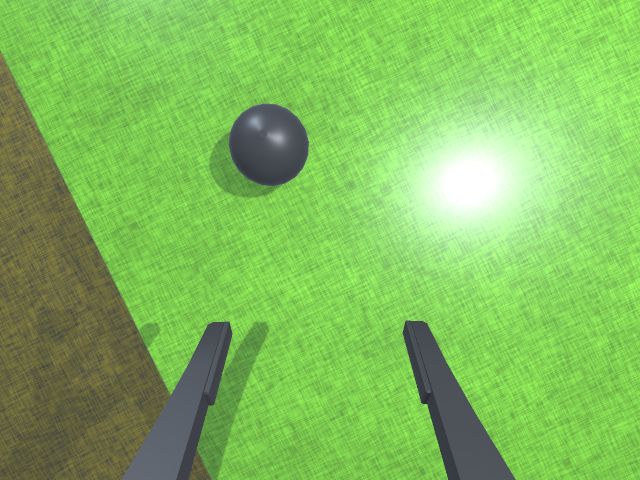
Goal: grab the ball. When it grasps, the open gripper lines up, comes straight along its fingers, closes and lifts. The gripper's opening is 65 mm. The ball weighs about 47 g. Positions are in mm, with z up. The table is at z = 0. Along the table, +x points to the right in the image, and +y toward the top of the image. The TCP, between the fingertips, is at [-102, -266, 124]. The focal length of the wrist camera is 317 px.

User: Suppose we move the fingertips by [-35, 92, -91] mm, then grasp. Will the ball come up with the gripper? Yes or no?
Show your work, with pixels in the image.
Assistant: Open fingertips: [215, 148] and [314, 148]
Their height above the table: 33 mm
Way in: clear.
The fingers overlap it by 20 mm from their tips.
Width at the pads: 50 mm
Once gripped, the pads press on it about 15° from head-on.
Weight: about 47 g
Center of mass: [269, 146]
The pads can hold that.
Answer: Yes

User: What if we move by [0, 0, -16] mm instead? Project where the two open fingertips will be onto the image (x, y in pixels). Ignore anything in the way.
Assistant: [240, 316] and [393, 315]

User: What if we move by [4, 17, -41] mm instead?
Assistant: [262, 270] and [390, 270]

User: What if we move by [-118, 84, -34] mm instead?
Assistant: [2, 133] and [139, 132]
